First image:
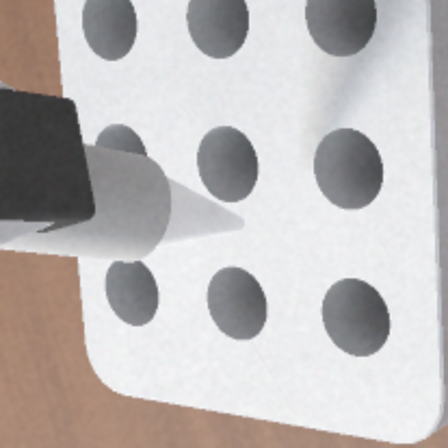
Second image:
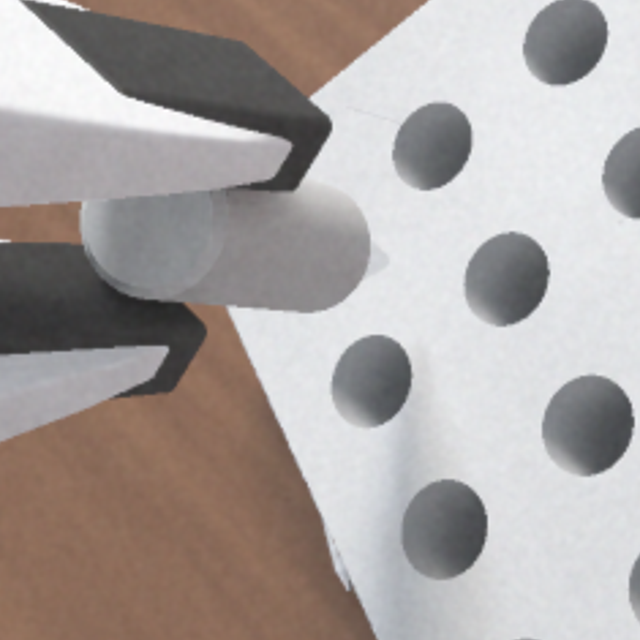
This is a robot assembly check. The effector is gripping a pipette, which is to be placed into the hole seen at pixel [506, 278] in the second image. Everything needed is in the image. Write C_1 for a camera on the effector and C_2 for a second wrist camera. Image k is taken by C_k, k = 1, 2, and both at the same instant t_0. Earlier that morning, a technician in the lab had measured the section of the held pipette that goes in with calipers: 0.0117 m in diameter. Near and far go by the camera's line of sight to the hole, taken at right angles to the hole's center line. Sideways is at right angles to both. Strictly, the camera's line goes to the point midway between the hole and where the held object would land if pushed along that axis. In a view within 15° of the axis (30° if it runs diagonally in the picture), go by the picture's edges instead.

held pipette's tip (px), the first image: [238, 223]
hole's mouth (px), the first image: [227, 164]
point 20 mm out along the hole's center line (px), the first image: [143, 184]
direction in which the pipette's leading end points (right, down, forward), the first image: [0.61, 0.09, 0.79]
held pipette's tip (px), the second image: [380, 260]
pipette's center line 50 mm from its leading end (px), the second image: [185, 224]
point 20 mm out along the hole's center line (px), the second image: [423, 237]
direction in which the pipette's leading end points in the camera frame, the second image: [0.21, 0.06, 0.98]
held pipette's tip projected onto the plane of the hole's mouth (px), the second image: [425, 280]
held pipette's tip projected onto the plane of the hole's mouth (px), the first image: [279, 211]
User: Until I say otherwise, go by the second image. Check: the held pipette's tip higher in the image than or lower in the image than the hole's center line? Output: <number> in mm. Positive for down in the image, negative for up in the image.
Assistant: 4.6
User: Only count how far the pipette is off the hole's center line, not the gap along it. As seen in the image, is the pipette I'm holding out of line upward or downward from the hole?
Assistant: downward
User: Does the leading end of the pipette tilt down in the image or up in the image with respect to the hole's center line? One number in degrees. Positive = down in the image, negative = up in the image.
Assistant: -4.7
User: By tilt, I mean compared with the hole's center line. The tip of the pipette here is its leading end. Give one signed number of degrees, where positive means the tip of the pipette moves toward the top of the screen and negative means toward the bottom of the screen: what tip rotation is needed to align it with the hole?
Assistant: -4.7
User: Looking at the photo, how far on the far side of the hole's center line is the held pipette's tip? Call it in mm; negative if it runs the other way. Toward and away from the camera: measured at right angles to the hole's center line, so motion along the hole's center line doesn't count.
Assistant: 11.0
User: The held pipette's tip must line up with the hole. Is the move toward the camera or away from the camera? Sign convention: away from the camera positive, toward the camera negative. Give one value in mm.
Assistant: -11.0
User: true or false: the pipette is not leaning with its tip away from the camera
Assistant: false
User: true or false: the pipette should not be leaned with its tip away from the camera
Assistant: true
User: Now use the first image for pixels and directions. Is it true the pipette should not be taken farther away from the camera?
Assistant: No
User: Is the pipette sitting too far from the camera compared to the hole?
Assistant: No
